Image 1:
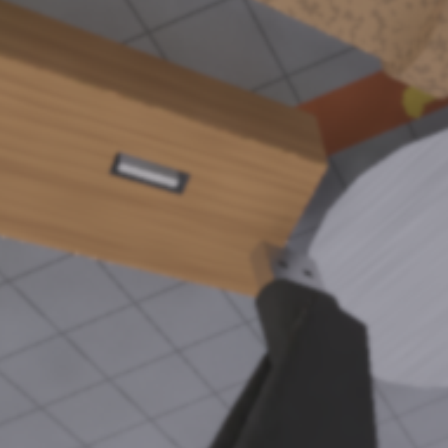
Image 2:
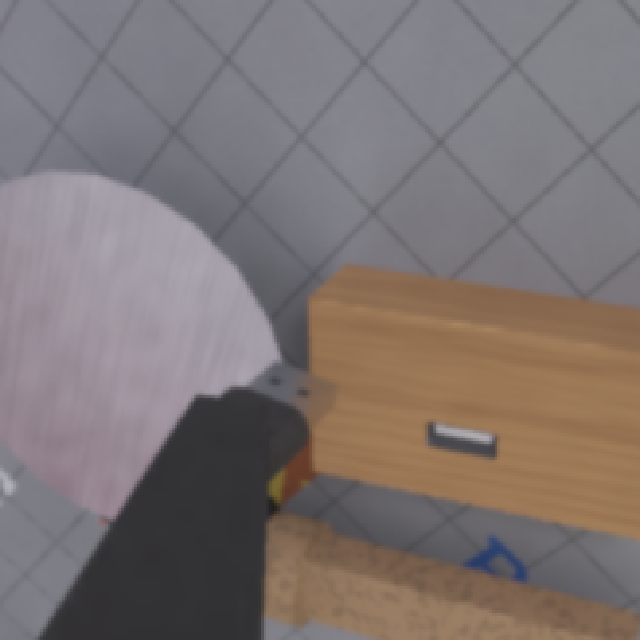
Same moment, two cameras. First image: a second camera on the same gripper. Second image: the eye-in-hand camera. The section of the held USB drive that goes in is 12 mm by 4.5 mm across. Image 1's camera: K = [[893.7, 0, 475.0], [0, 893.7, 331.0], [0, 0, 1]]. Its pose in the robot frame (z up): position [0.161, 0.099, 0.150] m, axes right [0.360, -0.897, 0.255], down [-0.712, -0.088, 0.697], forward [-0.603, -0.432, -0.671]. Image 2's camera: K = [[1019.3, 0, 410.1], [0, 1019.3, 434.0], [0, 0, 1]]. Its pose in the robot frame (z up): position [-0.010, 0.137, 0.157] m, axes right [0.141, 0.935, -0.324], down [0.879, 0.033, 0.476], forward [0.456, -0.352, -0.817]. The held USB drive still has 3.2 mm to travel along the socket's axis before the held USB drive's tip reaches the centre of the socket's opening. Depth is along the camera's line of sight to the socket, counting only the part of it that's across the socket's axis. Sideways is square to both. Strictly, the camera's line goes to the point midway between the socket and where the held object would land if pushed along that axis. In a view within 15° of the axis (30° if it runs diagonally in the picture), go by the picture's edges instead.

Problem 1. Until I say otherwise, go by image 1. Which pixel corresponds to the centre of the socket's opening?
(150, 174)
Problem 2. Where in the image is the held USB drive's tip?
(282, 257)
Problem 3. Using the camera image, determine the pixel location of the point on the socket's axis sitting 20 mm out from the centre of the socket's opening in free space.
(151, 249)
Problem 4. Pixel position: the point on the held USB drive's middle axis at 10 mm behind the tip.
(294, 293)
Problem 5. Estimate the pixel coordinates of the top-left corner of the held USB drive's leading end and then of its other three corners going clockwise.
(260, 238), (315, 258), (302, 275), (247, 256)
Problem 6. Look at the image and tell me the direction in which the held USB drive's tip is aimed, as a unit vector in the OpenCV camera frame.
[-0.35, -0.69, 0.63]
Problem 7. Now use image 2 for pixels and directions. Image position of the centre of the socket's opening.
(461, 440)
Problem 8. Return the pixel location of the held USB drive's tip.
(305, 383)
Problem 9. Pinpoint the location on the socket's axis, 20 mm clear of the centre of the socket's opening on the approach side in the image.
(423, 505)
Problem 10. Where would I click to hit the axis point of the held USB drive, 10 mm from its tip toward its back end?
(274, 410)
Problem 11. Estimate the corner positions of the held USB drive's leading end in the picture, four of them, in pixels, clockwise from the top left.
(275, 359), (338, 384), (335, 406), (273, 381)
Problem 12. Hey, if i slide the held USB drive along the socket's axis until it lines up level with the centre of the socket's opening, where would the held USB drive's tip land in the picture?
(313, 374)
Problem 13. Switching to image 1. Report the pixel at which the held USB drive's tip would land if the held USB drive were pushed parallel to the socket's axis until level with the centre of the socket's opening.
(280, 246)
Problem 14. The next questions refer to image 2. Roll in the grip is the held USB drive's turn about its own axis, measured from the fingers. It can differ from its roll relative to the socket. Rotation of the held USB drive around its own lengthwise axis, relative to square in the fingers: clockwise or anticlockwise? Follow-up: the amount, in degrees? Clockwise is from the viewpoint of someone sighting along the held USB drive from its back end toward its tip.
0°
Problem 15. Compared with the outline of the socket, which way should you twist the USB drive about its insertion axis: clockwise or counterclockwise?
Twist it counterclockwise.
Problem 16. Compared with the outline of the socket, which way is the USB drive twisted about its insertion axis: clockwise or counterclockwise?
It's twisted clockwise.
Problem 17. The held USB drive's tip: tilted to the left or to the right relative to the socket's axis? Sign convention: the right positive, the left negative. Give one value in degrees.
+4
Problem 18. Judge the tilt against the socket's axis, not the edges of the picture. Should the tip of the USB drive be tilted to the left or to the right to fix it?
The tip should be tilted to the left.
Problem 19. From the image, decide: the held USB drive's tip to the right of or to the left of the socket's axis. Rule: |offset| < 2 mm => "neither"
Left
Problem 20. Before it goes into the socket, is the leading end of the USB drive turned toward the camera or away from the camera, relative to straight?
toward
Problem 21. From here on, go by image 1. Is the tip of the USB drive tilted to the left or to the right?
The tip is tilted to the left.
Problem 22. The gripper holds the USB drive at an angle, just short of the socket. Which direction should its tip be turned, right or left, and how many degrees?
Right, 6 degrees
